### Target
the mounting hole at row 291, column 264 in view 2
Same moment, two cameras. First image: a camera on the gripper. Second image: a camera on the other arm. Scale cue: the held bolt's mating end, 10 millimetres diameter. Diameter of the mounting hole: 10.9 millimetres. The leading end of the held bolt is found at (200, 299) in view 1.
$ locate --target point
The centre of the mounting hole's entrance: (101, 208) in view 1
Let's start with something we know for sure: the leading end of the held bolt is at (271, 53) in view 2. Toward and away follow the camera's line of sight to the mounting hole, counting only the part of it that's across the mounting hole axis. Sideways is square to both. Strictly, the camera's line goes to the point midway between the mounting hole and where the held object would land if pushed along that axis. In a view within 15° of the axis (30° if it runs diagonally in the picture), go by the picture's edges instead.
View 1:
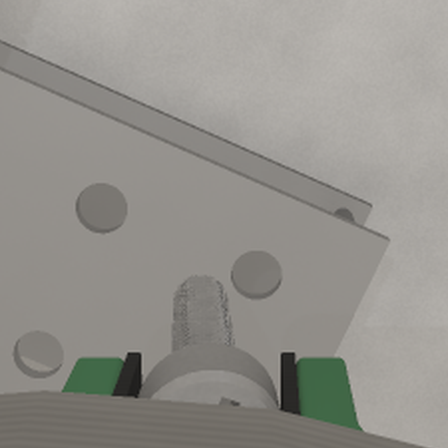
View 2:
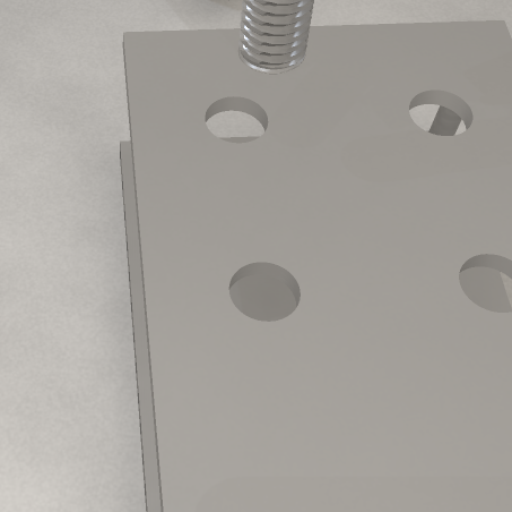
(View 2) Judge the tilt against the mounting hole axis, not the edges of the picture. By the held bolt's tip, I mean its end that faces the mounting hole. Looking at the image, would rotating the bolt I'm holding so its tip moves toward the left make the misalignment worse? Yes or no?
No
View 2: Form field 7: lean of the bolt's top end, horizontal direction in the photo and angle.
Left, 3.8°
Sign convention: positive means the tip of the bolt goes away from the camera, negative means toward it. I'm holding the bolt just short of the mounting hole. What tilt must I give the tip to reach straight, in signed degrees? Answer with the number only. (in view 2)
4.1
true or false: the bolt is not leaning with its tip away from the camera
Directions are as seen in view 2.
true
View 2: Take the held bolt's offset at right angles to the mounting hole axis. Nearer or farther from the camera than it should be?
farther
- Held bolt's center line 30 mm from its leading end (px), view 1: (205, 370)
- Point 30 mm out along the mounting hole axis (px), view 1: (69, 251)
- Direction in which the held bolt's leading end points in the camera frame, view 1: [-0.10, -0.15, 0.98]
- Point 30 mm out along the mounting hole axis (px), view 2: (300, 159)
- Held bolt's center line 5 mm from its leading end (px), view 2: (275, 24)
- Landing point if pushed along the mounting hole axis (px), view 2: (248, 166)
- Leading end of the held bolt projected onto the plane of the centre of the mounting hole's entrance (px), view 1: (209, 257)
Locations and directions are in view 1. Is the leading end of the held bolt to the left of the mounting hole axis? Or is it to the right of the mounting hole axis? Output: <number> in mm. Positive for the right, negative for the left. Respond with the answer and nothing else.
24.9
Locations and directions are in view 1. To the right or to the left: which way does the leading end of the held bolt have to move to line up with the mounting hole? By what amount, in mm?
Left, 24.9 mm
